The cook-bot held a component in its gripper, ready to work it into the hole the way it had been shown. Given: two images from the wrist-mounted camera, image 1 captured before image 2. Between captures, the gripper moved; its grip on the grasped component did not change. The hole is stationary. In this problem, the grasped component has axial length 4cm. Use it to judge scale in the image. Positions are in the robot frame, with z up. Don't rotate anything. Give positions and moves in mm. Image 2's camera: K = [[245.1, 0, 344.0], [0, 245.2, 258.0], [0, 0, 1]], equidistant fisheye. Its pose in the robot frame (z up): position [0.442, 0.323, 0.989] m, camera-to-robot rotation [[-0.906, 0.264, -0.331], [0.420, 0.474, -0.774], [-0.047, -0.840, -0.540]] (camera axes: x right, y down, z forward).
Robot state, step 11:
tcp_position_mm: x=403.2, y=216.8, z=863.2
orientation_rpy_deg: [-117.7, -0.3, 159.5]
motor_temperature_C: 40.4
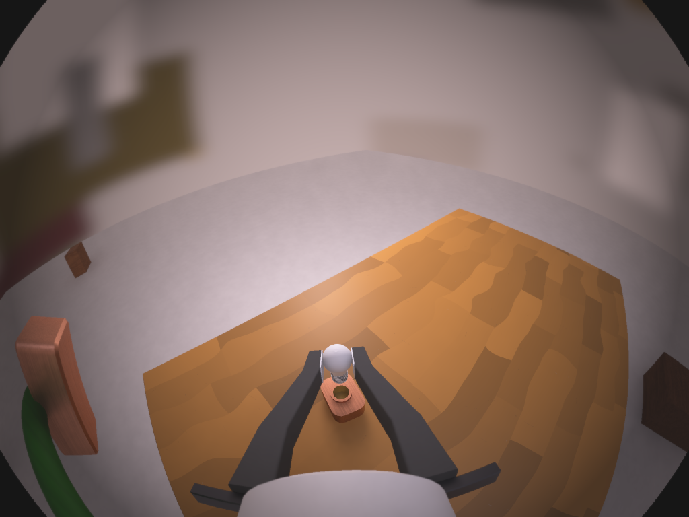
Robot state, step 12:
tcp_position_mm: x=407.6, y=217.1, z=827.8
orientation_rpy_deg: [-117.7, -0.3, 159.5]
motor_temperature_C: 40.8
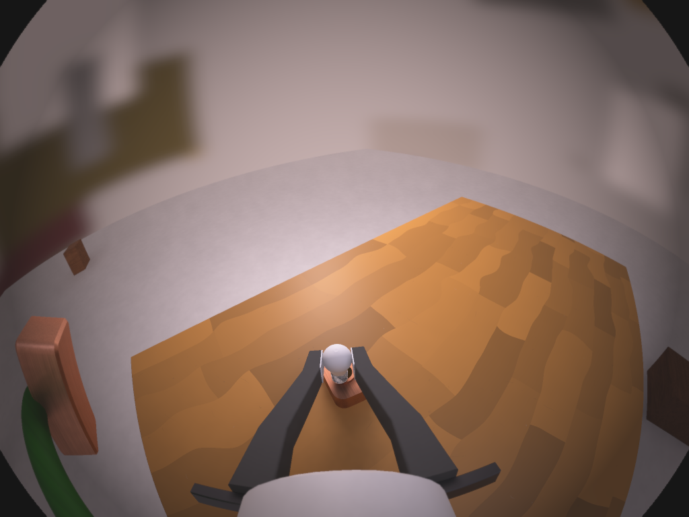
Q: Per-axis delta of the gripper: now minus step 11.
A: x=4.4, y=0.3, z=-35.4
